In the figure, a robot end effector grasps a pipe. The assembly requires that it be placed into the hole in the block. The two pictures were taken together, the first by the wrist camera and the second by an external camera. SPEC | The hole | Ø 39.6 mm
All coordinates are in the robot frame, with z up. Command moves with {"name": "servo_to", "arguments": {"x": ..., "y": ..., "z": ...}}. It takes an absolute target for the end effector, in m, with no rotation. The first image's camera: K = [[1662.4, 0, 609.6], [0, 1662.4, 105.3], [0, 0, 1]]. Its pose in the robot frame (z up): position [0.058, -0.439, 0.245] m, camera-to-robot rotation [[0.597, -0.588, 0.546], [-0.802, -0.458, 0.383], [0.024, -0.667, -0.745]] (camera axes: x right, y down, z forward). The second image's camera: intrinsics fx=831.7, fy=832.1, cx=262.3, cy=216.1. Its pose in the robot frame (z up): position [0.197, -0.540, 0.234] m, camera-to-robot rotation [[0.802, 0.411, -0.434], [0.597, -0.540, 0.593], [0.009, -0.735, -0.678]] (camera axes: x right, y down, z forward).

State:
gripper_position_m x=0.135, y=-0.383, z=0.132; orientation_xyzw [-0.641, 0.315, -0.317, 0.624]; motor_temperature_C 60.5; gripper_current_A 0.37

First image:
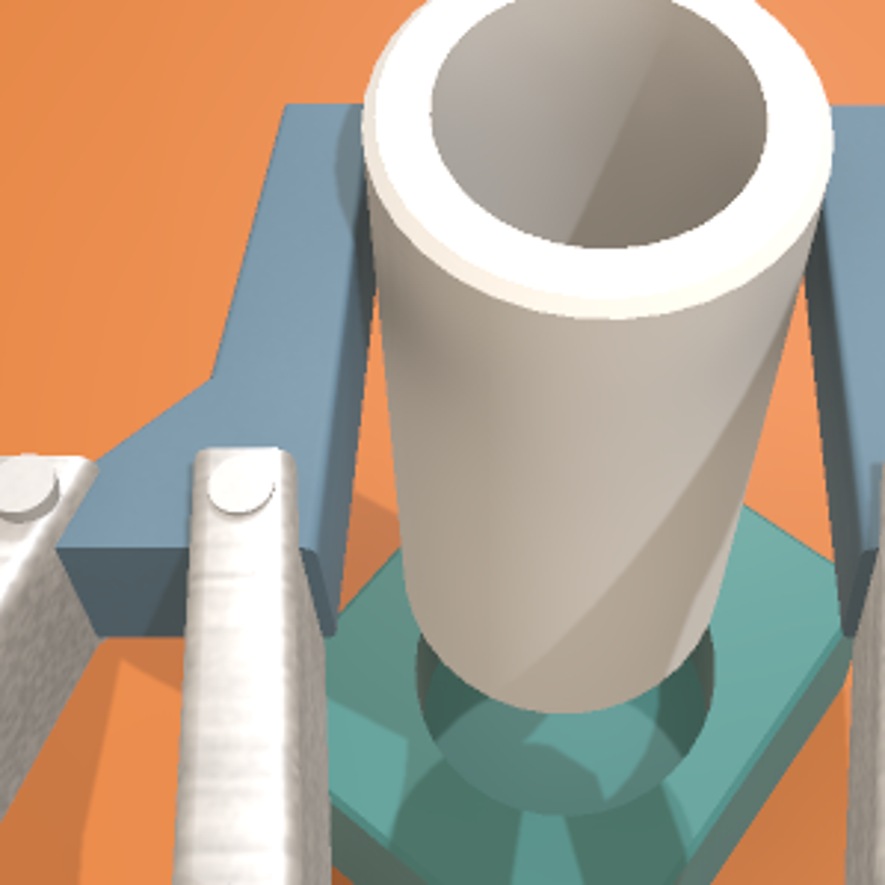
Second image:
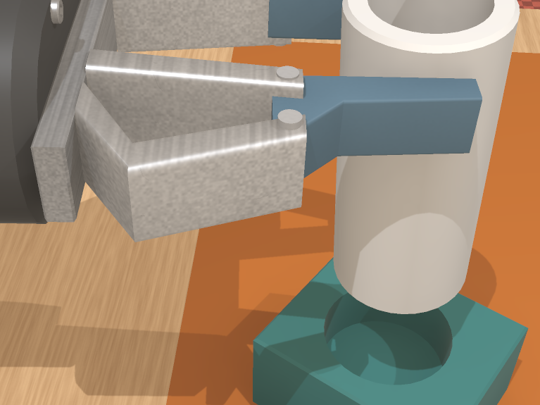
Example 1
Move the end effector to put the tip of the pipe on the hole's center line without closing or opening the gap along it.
{"name": "servo_to", "arguments": {"x": 0.135, "y": -0.383, "z": 0.132}}
